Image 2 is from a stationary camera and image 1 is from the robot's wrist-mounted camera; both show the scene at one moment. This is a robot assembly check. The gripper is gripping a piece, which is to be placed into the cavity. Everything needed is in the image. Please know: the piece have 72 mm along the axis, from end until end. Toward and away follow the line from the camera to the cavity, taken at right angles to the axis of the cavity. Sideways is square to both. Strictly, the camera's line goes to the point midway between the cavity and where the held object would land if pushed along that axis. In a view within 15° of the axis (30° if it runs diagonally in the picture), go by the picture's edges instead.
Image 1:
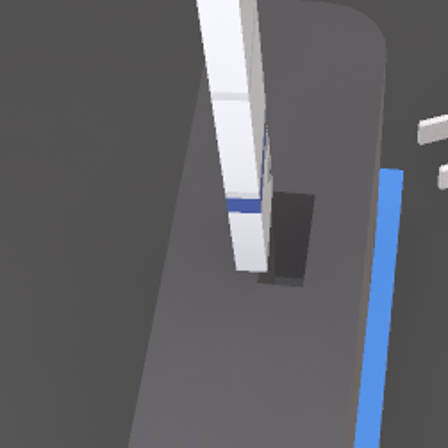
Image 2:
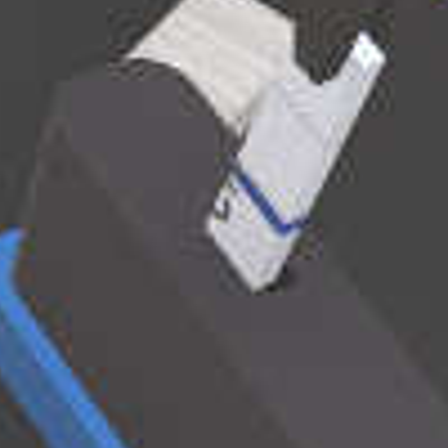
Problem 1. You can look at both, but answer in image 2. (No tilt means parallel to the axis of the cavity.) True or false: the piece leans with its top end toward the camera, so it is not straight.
True

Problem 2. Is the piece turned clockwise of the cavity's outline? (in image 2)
No.

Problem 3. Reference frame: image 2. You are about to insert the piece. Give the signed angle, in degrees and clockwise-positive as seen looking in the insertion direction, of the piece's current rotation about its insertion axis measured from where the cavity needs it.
-4°

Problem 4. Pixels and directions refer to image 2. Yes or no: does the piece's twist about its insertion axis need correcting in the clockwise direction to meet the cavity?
Yes

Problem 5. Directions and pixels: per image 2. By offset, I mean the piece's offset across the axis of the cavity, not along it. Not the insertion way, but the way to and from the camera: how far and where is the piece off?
3.7 mm too close to the camera

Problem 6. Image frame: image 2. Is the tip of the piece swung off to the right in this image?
No.

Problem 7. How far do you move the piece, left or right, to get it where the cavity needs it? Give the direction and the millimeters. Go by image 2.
3.1 mm right

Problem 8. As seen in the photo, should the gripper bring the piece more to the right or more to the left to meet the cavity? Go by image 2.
It should bring it more to the right.
